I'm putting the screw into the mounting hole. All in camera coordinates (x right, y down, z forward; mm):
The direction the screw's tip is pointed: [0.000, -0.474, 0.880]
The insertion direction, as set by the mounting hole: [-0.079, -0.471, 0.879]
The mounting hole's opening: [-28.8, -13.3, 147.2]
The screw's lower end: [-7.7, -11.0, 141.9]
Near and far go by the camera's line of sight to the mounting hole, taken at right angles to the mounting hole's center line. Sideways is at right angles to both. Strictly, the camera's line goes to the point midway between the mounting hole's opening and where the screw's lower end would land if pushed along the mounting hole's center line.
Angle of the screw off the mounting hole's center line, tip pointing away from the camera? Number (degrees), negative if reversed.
-1
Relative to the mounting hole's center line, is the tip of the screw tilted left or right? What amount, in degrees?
Right, 4°
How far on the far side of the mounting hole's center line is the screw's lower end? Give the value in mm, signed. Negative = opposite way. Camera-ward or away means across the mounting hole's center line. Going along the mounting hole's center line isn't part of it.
-3.2
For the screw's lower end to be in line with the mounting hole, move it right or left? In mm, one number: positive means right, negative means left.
-20.3
